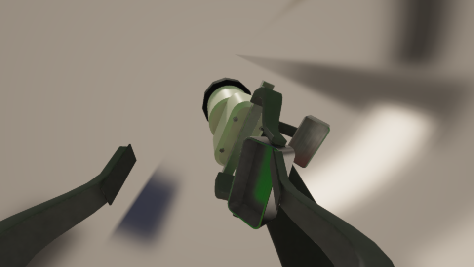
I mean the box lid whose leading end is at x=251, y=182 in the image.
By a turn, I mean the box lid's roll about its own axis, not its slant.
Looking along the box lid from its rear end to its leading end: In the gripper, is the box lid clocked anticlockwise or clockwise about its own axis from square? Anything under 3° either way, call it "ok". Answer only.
clockwise
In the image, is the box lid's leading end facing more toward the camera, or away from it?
toward
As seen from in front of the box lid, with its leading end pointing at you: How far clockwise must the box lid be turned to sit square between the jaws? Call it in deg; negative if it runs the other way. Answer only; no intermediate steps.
12
